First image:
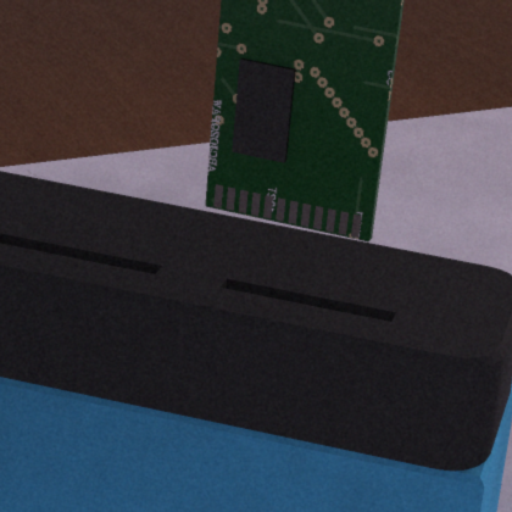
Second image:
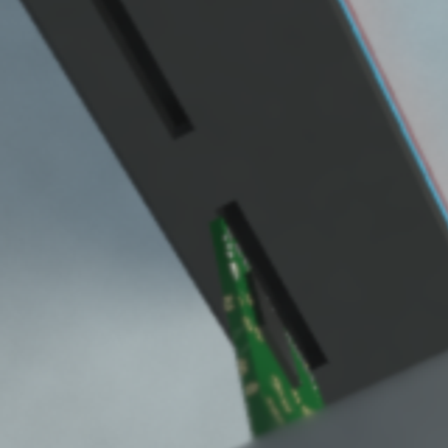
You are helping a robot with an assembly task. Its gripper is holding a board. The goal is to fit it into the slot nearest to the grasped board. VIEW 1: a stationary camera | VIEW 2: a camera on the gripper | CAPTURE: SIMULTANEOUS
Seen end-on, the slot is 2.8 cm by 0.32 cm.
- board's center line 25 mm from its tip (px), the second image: (292, 405)
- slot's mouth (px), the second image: (273, 289)
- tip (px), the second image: (264, 305)
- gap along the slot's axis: 12 mm
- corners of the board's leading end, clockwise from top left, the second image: (208, 221), (220, 215), (316, 381), (305, 387)
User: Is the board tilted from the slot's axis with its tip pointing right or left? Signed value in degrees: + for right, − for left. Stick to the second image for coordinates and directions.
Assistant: -5
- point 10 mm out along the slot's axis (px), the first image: (312, 243)
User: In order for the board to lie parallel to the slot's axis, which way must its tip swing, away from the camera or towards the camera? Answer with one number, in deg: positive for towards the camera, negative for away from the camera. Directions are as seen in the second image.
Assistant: 1
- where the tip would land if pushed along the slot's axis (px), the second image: (261, 264)
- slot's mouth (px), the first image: (308, 299)
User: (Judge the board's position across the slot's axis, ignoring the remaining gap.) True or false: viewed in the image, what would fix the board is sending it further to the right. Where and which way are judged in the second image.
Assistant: True
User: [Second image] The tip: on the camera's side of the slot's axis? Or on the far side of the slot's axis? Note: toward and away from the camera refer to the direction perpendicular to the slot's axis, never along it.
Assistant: camera's side
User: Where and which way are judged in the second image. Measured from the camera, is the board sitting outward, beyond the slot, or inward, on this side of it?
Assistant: Inward
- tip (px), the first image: (288, 223)
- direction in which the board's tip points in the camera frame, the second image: [-0.16, -0.38, 0.91]
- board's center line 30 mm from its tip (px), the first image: (308, 29)
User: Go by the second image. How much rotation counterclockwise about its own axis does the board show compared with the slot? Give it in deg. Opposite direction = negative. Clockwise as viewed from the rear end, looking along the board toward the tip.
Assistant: -1
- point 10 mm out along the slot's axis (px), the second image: (276, 322)
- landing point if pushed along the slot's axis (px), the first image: (283, 294)
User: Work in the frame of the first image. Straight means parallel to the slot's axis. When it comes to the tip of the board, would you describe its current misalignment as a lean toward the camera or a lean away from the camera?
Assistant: Toward
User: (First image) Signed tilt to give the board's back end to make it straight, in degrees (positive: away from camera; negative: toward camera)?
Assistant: -5°
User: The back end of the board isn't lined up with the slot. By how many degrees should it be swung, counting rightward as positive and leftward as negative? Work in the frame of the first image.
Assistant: -2°
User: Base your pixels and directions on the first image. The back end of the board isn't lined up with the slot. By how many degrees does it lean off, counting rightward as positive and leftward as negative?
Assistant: +2°
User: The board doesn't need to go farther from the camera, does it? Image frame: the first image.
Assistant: No, it doesn't.
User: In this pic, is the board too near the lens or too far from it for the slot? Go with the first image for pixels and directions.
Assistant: Too far
